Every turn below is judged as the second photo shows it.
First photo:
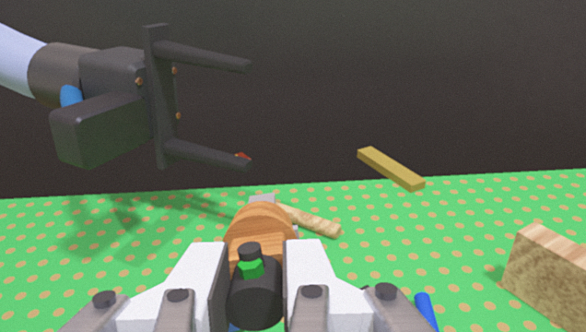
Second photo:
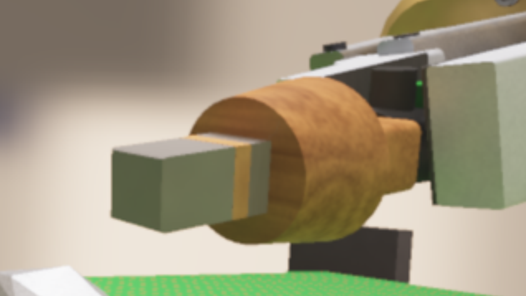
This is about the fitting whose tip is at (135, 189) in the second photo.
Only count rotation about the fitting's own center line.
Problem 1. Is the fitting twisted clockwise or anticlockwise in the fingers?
clockwise
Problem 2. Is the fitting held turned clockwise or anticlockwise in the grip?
clockwise
